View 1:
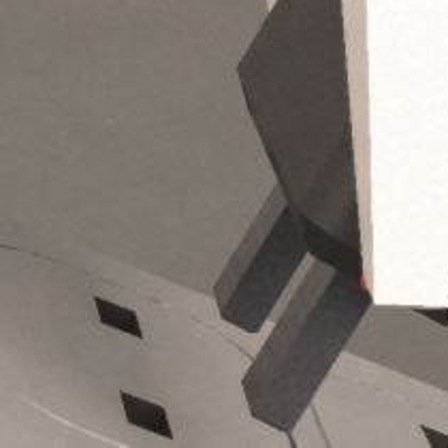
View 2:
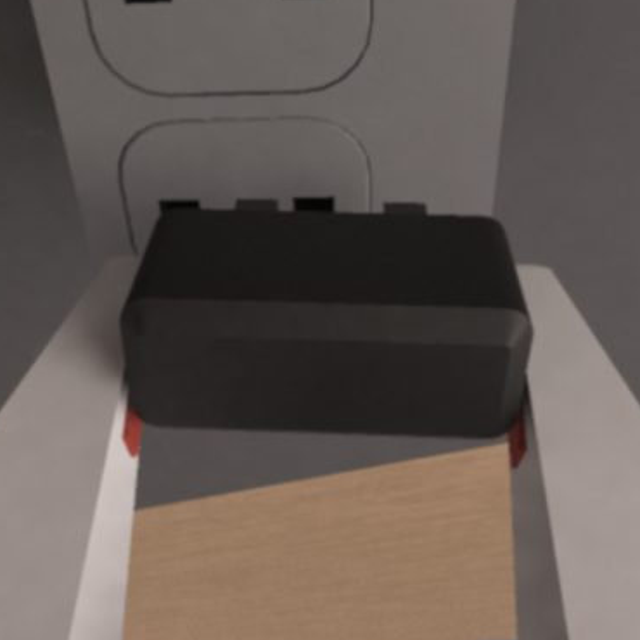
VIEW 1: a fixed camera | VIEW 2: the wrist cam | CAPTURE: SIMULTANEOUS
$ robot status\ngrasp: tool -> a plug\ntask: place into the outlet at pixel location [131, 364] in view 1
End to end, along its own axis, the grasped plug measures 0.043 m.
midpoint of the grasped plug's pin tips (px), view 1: (246, 361)
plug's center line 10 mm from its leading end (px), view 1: (305, 264)
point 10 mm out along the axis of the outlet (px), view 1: (179, 269)
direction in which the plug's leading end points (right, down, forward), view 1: [-0.51, 0.85, 0.10]
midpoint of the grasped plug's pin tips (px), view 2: (330, 211)
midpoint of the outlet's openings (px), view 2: (246, 210)
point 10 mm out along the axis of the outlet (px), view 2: (241, 244)
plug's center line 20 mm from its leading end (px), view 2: (327, 280)
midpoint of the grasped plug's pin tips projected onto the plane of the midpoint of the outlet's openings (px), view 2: (331, 181)
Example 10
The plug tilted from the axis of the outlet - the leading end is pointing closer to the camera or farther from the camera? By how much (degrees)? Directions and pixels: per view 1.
2 deg closer
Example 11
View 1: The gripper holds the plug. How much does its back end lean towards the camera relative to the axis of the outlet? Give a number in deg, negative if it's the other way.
-2
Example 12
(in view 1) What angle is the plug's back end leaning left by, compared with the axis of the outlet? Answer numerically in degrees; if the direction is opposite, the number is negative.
-4
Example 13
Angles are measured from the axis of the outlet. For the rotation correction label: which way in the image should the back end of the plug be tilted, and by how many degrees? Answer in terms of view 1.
Left, 4°
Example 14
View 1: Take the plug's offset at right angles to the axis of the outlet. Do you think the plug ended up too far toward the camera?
Yes
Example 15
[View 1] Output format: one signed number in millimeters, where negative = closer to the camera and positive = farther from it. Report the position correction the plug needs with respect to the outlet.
12
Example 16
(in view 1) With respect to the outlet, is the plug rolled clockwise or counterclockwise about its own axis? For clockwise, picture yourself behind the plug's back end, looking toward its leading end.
clockwise
